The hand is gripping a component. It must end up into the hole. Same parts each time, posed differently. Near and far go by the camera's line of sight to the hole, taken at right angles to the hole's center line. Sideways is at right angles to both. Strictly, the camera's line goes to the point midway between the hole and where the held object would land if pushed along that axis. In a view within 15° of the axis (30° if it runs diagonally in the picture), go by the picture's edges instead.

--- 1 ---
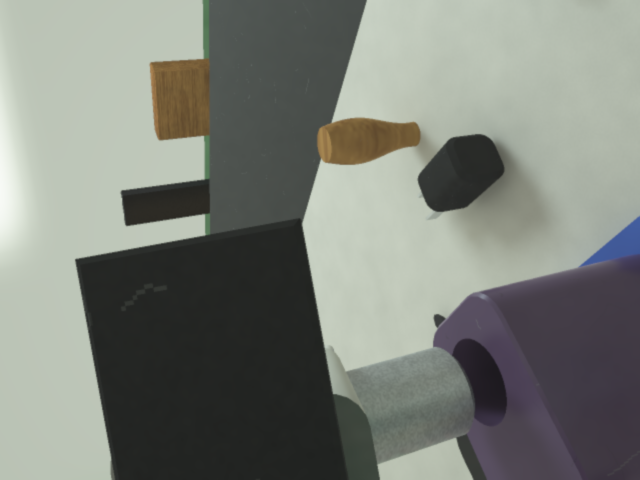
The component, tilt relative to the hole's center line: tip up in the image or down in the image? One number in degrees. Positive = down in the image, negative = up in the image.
0
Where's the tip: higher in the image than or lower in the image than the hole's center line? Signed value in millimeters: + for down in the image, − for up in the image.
0
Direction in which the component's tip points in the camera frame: [0.92, -0.17, 0.35]
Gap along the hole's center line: 9 mm

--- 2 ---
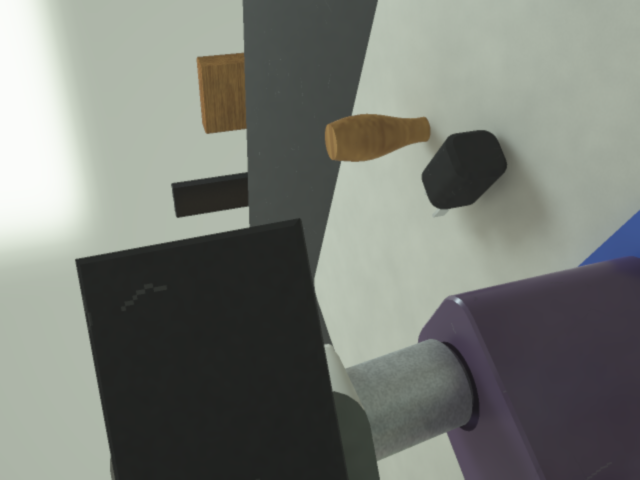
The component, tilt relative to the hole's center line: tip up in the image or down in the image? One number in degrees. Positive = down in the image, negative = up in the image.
-5
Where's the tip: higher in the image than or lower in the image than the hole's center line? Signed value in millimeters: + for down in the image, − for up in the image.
-2
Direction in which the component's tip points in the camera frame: [0.91, -0.23, 0.36]
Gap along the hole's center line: 1 mm

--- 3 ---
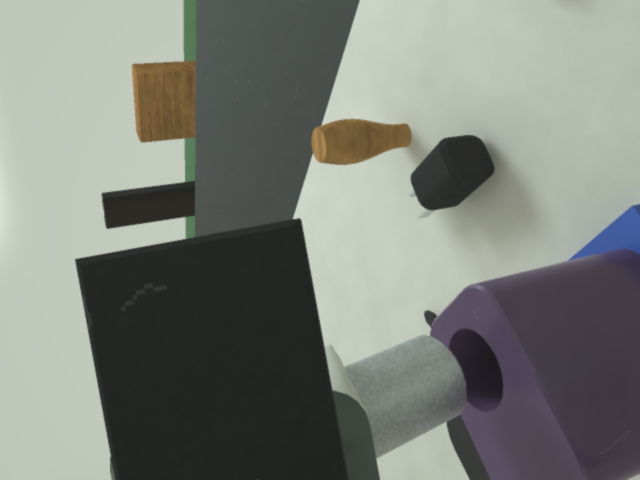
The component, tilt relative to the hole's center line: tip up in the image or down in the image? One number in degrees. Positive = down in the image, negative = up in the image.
-6
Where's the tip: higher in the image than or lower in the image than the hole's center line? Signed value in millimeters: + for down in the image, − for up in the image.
-2
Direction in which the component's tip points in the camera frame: [0.84, -0.23, 0.49]
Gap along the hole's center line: 13 mm

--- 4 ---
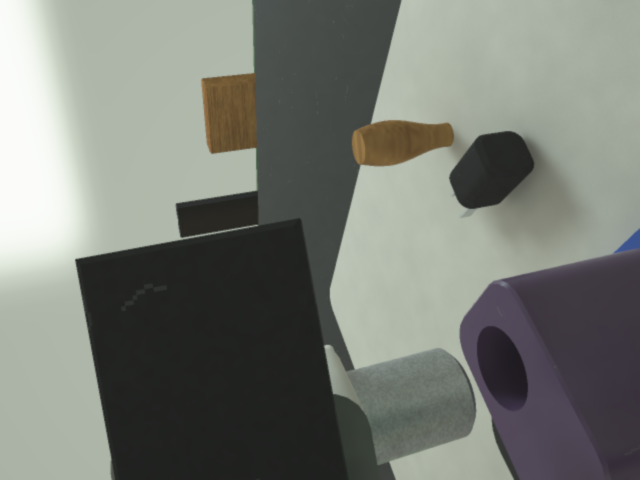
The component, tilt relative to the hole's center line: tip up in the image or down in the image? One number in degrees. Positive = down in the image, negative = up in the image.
0
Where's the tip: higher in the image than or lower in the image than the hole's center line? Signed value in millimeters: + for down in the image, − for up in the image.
3
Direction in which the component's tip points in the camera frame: [0.94, -0.17, 0.31]
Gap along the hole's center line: 20 mm

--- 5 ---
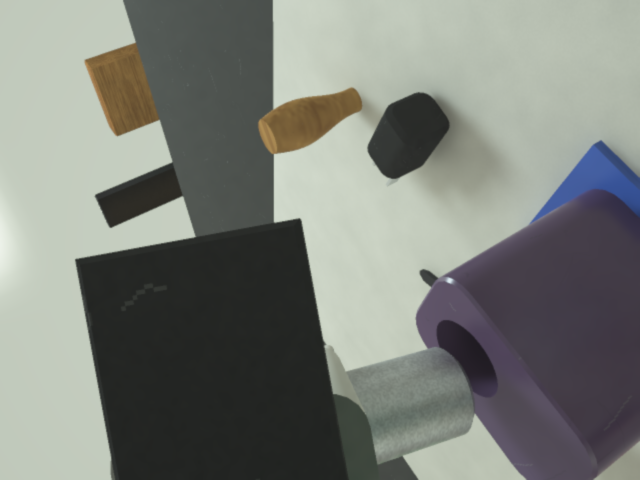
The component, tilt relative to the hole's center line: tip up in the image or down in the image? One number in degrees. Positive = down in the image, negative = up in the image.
14
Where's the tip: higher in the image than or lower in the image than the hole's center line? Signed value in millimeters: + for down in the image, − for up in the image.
5
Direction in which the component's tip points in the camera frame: [0.92, -0.17, 0.35]
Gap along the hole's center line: 10 mm

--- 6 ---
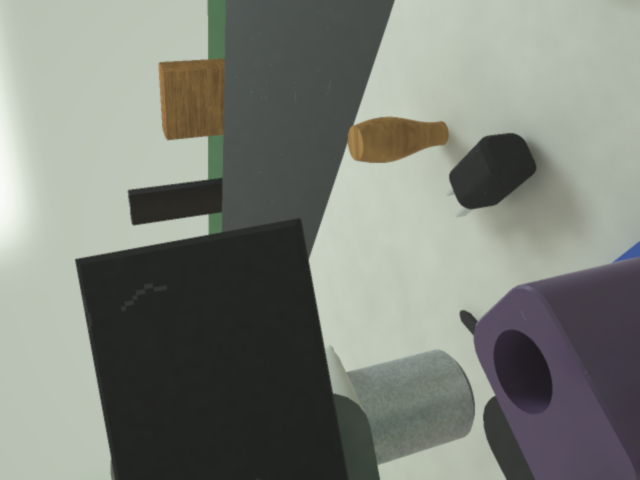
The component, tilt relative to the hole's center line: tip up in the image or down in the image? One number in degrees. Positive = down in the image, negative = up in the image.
1
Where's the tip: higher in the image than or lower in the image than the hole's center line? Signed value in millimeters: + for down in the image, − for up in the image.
0
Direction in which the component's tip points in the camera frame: [0.92, -0.15, 0.35]
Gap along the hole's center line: 26 mm

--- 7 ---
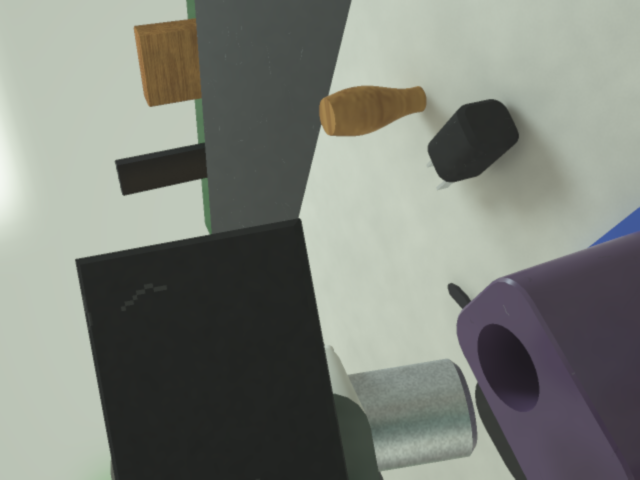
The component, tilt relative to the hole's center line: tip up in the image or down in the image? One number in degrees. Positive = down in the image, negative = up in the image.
12
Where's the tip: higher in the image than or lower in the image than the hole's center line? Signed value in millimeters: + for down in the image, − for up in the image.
5
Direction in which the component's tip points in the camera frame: [0.99, -0.16, 0.02]
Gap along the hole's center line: 20 mm

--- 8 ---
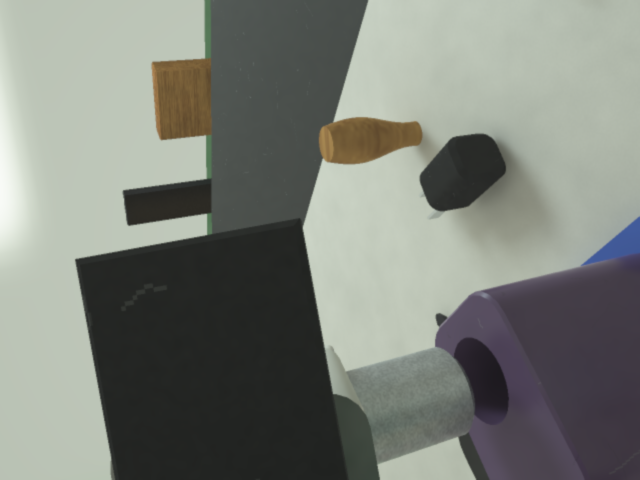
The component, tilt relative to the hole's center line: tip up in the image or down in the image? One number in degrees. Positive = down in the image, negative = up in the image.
0
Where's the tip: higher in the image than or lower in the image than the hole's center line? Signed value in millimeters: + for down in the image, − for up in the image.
0
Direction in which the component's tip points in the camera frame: [0.92, -0.17, 0.35]
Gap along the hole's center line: 10 mm
